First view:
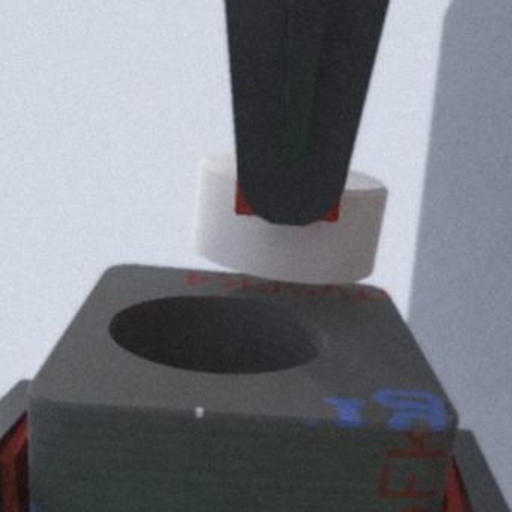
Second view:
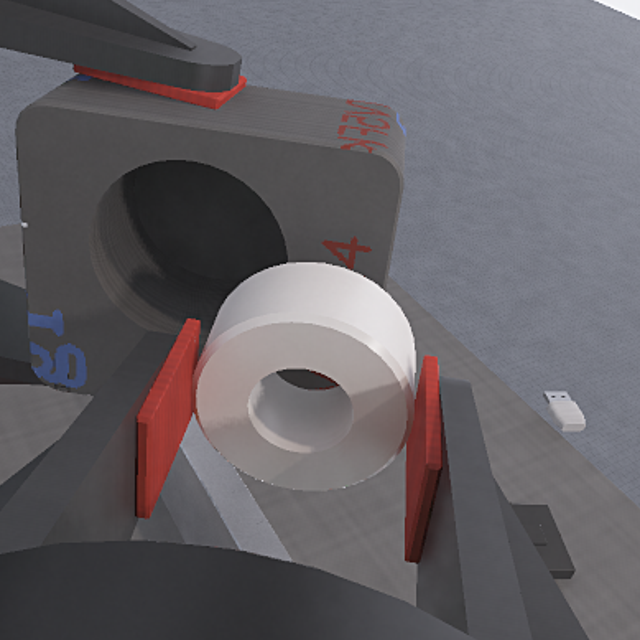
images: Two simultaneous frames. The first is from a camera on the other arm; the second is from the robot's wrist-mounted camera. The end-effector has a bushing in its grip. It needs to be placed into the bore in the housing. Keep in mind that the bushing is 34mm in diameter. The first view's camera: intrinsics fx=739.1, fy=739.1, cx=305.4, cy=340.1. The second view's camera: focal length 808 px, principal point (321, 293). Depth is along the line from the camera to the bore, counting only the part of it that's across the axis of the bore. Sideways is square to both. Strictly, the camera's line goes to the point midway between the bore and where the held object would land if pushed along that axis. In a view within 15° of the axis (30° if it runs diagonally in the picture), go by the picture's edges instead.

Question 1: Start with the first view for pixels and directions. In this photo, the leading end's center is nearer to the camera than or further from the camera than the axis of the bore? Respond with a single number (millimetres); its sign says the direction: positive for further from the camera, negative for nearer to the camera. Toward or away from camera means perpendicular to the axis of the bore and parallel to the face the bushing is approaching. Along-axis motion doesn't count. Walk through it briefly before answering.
The first view: leading end at (283, 255), bore at (220, 329)
The second view: leading end at (312, 351), bore at (187, 257)
Let g be the gap along the axis, d the offset away from the first view's camera, and s the offset to the right in the first view
s ≈ 9.7 mm
In the first view it looks 14.7 mm out along the axis: 0.94 g + 0.35 d - 0.02 s = 14.7
In the second view it looks 25.6 mm across the axis (right is positive): 0.92 d + 0.38 s = 25.6
Solving: g = 7.0 mm, d = 23.8 mm
Answer: 23.8
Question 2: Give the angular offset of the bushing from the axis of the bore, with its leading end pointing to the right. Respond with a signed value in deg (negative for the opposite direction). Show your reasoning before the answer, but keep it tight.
Leading end at (283, 255)
10 mm back along its center line: (291, 202)
If it were straight, that would be at (288, 201)
The difference has a component of 2.4 px to the right
At about 5.51 px/mm, that's 2.4 / 5.51 = 0.4 mm
Its back end leans asin(0.4 / 10) = 2° that way, so its leading end points to the left
Answer: -2
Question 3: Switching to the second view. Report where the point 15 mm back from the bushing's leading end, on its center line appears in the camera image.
(301, 408)
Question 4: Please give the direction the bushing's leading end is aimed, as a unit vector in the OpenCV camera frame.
[0.11, -0.51, 0.86]
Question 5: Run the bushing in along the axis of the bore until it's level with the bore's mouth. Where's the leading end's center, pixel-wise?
(317, 330)
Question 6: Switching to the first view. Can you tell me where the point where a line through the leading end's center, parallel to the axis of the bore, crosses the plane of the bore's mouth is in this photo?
(279, 290)
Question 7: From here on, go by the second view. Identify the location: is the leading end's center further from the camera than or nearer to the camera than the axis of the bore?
Further
